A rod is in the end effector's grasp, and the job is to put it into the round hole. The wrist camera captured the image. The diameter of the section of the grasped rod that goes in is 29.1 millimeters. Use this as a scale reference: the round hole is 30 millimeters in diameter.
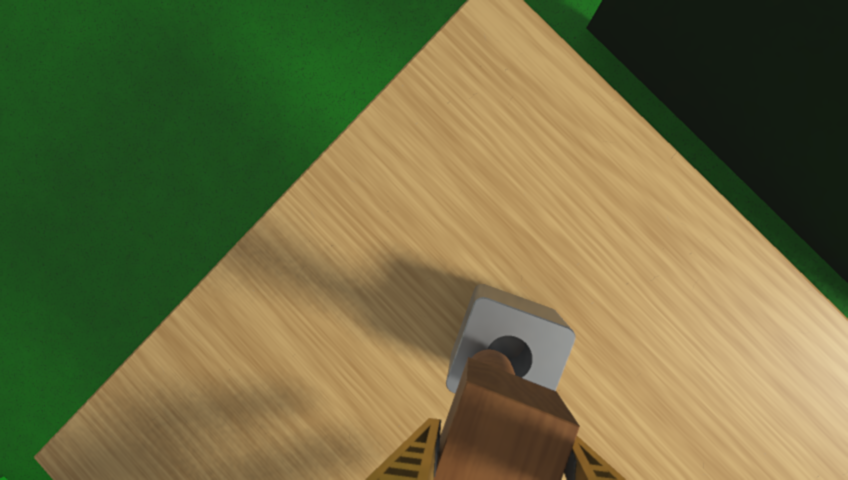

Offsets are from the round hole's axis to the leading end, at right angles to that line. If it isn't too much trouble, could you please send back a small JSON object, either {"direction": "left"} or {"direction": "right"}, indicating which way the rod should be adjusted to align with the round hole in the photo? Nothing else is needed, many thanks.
{"direction": "right"}
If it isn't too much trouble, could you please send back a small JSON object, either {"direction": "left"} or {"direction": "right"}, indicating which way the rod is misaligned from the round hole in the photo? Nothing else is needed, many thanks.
{"direction": "left"}
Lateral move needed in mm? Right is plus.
13.5 mm
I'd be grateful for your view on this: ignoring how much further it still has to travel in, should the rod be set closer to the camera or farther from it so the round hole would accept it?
closer
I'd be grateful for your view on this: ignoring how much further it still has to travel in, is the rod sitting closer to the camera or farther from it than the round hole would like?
farther
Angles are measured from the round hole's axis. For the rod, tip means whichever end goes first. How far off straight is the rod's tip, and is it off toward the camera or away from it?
7°, away from the camera
